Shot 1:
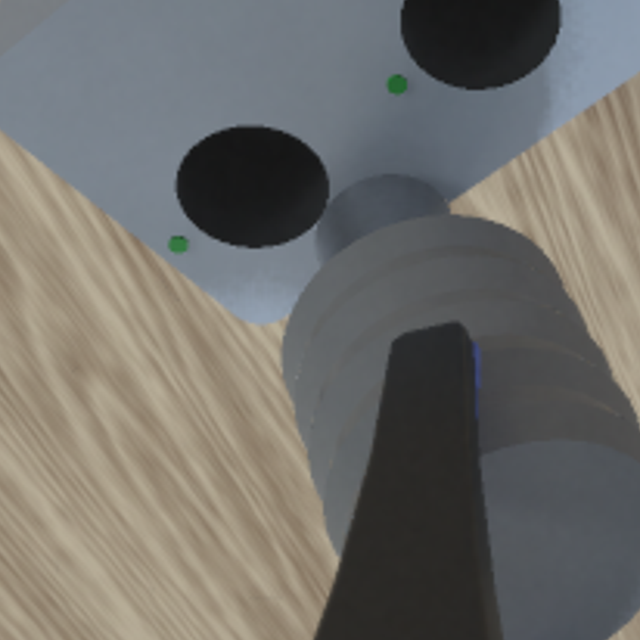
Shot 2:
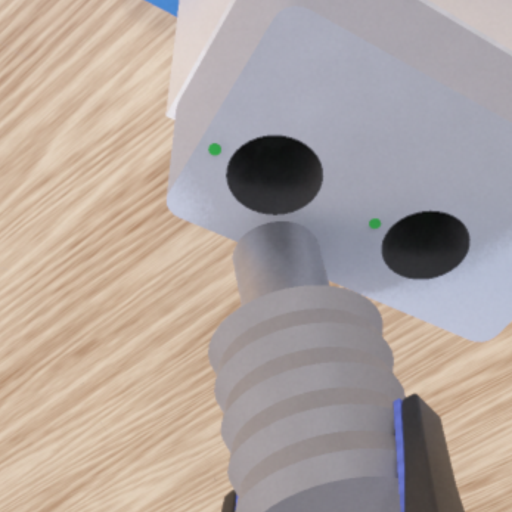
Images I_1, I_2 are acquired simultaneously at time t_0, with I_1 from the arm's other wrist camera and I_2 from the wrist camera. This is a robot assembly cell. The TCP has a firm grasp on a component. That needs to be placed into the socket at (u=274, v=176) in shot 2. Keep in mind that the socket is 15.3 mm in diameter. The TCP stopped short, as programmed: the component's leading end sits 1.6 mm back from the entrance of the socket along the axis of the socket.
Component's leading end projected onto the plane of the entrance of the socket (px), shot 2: (275, 244)
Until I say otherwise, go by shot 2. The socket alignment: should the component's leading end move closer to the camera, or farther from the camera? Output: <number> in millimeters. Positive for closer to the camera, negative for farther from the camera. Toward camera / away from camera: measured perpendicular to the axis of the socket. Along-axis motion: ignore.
13.8
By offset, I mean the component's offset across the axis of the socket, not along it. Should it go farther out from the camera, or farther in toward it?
Farther in toward the camera, 13.8 mm.
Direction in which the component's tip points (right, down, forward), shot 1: [-0.29, -0.53, 0.79]
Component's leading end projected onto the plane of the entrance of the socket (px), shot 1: (382, 223)
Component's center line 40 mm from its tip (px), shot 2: (323, 458)
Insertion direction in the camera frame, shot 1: [-0.10, -0.63, 0.77]
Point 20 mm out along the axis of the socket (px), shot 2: (277, 259)
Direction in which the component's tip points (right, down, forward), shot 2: [-0.22, -0.79, 0.58]
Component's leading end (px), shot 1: (383, 232)
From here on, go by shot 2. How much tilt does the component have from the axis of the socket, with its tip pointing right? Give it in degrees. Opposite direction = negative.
-9
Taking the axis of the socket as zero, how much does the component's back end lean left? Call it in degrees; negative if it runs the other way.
-9
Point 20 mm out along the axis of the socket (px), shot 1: (246, 318)
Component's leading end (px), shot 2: (275, 250)
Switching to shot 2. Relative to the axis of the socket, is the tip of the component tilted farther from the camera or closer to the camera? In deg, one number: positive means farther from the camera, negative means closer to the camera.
-8
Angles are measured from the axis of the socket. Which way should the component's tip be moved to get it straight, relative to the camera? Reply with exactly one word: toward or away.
away
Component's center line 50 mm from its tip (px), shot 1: (521, 565)
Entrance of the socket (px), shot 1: (253, 188)
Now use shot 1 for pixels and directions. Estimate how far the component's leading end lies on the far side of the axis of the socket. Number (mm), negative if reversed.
4.4
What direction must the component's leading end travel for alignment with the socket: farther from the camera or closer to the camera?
Closer
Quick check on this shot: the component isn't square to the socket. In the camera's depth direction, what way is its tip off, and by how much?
Away from the camera, 6°
